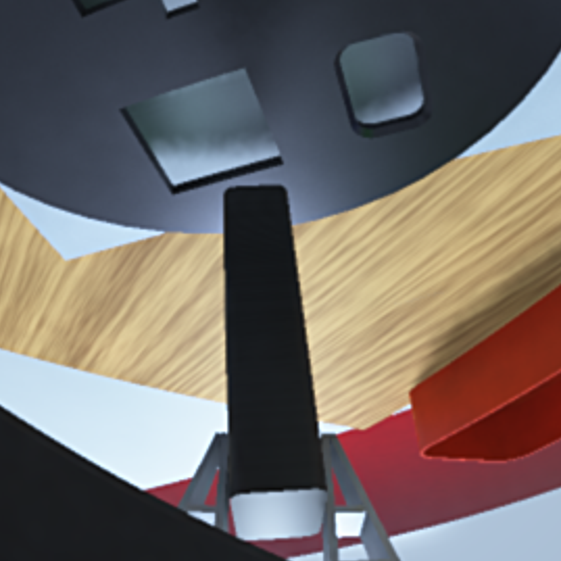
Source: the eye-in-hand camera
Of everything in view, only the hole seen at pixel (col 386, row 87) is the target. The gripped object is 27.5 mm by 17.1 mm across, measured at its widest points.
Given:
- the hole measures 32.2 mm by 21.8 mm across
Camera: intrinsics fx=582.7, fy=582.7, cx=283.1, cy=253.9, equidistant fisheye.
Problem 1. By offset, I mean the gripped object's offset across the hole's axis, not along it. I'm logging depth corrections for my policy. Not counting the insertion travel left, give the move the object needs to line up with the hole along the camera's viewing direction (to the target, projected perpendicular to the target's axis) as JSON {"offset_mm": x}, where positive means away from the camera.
{"offset_mm": -16.1}
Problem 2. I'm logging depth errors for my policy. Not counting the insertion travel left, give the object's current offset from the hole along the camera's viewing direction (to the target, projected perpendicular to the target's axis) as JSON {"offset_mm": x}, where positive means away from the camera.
{"offset_mm": 16.1}
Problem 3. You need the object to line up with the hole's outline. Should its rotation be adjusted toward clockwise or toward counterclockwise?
It should be adjusted toward counterclockwise.
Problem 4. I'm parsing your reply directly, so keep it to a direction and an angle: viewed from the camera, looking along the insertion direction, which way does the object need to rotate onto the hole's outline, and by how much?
counterclockwise 18°
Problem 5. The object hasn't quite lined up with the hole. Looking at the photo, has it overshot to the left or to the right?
It has overshot to the left.
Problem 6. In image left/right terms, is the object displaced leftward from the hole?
Yes
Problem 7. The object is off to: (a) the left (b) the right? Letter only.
a
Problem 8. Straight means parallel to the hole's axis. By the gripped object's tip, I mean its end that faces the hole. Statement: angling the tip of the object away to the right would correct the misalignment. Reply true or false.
true
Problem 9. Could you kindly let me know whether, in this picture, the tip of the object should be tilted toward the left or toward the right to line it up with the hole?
The tip should be tilted toward the right.
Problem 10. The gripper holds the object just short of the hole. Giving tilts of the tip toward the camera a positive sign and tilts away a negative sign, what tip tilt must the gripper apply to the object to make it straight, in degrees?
+6°
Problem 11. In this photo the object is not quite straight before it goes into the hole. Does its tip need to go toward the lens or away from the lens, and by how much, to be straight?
Toward the lens, 6°
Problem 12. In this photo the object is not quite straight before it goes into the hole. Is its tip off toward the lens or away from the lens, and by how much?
Away from the lens, 6°
